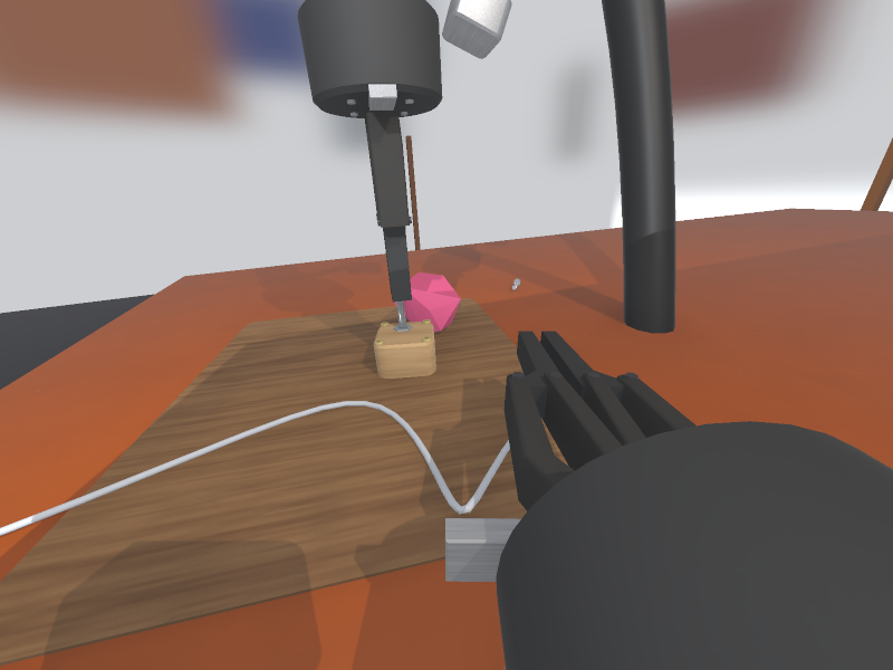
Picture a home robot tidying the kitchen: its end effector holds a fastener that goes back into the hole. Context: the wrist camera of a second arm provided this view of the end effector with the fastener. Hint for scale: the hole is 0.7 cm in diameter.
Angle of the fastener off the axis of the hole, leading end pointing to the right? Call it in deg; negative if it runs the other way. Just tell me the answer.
0
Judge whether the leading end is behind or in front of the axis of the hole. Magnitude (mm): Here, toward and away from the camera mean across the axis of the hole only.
Can't tell exactly from this view: somewhere between 2.0 mm in front and 9.0 mm behind. A closer look or another angle would help.
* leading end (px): (402, 326)
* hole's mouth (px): (402, 326)
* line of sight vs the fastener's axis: 68 degrees
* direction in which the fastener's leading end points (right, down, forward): [0.05, 0.91, 0.41]
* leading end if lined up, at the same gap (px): (402, 326)
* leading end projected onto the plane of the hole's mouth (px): (402, 326)
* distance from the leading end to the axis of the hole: 0.0 mm
